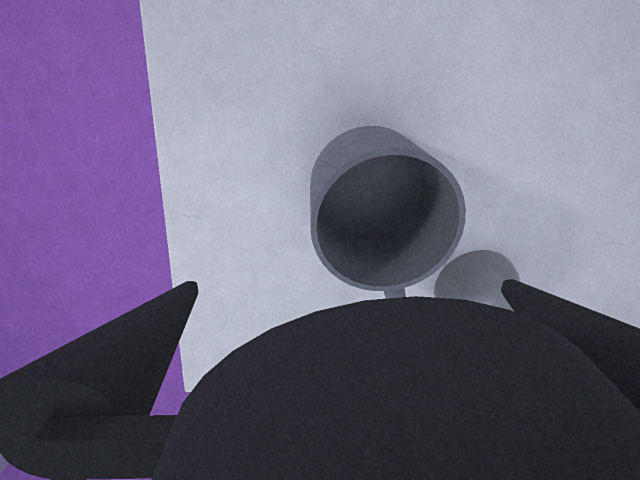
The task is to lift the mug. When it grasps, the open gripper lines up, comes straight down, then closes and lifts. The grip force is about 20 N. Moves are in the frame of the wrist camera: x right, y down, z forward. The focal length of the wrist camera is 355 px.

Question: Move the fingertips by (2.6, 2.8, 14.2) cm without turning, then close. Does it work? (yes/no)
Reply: no

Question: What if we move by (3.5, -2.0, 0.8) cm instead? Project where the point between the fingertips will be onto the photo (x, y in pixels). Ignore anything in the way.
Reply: (446, 229)

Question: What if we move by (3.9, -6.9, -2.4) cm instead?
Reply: (501, 47)

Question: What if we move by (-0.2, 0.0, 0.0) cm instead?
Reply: (346, 286)

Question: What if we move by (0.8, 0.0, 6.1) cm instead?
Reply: (356, 271)

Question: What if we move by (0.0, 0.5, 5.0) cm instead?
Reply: (342, 284)

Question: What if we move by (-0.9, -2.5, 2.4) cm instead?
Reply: (324, 218)

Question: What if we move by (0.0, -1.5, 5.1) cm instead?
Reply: (342, 241)

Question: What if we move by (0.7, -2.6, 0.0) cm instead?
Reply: (371, 212)
